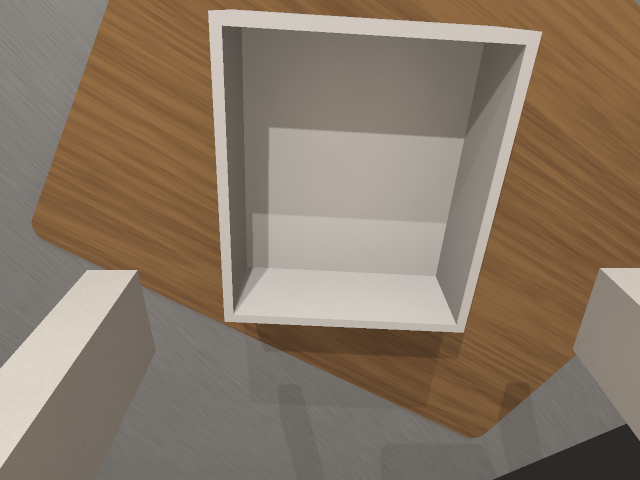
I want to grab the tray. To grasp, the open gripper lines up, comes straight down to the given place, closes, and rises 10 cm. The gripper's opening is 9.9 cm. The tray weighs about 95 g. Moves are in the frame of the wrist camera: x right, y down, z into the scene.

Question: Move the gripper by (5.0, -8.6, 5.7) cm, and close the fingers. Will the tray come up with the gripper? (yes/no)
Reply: no

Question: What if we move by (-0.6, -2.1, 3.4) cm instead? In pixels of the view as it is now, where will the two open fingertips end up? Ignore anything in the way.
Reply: (171, 223) and (495, 222)

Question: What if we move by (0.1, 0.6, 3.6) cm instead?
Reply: (197, 309) and (516, 307)
